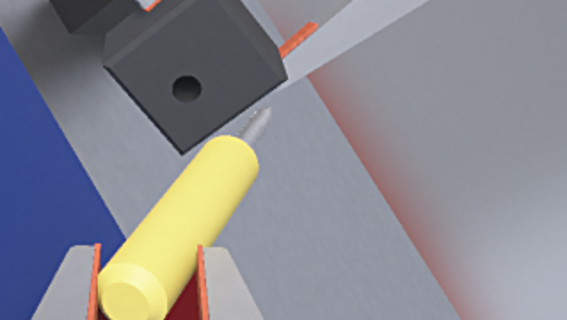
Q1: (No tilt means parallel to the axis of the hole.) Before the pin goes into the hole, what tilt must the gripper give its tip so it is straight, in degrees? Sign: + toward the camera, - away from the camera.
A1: +5°

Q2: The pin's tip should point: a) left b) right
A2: a

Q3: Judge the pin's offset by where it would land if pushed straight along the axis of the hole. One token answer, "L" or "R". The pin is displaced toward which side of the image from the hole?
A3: R

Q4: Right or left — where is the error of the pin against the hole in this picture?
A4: Right
